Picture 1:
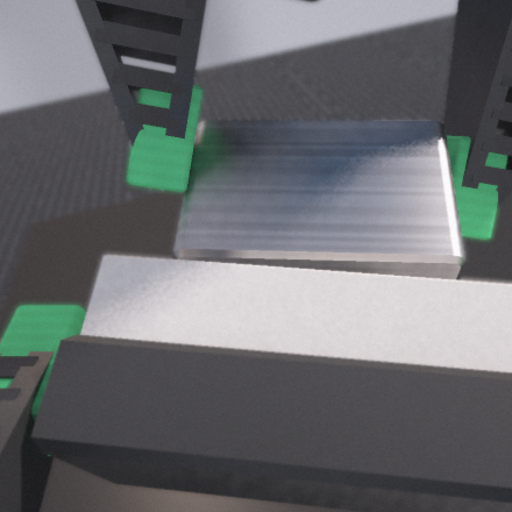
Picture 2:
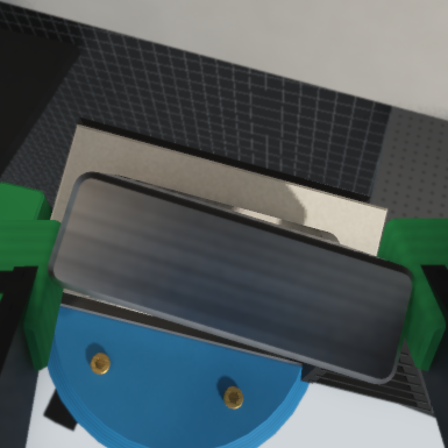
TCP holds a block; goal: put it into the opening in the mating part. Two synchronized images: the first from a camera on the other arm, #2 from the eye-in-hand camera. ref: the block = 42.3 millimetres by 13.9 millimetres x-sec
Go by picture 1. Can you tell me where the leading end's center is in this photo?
(315, 280)
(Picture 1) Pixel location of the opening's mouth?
(319, 311)
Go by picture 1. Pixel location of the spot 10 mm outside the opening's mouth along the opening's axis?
(323, 250)
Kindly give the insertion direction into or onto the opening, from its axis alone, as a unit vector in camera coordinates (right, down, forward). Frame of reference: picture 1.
[-0.10, 0.84, -0.54]
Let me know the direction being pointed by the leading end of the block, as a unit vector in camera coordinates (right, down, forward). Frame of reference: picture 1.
[-0.07, 0.81, -0.58]
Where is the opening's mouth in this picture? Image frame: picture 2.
(213, 246)
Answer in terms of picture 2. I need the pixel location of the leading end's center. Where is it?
(212, 249)
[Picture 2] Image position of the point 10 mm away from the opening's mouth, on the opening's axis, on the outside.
(220, 257)
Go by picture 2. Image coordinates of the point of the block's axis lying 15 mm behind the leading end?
(222, 262)
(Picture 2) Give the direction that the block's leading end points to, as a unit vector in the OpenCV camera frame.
[-0.03, 0.13, 0.99]
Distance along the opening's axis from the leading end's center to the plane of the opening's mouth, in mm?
5.0 mm
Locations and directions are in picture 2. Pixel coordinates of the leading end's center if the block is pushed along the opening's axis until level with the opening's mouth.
(208, 243)
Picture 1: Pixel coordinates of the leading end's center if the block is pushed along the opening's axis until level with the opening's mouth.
(313, 311)
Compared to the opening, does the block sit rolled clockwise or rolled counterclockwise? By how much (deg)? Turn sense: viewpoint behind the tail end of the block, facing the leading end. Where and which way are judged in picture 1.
2° clockwise
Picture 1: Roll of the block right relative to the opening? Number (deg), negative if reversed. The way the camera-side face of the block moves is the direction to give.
-2
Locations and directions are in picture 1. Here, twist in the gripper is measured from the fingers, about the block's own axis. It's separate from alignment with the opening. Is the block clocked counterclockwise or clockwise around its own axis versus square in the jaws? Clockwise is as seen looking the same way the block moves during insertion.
Clockwise
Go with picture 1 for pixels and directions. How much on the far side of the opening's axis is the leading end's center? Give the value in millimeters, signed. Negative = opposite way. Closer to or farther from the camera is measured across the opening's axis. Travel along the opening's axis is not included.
0.2
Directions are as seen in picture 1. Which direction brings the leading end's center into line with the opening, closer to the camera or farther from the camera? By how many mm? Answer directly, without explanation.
0.2 mm closer
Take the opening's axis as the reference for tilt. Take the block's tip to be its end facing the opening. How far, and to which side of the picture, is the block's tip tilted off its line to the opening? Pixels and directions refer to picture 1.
2° to the right
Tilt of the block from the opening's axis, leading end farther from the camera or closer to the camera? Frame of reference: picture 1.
Closer
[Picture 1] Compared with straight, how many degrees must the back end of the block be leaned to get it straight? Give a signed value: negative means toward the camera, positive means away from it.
-3°
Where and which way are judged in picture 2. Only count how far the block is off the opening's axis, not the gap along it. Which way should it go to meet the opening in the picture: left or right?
Right
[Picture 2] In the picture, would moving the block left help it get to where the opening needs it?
No
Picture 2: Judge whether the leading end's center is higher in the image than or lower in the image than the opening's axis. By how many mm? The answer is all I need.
0.4 mm higher
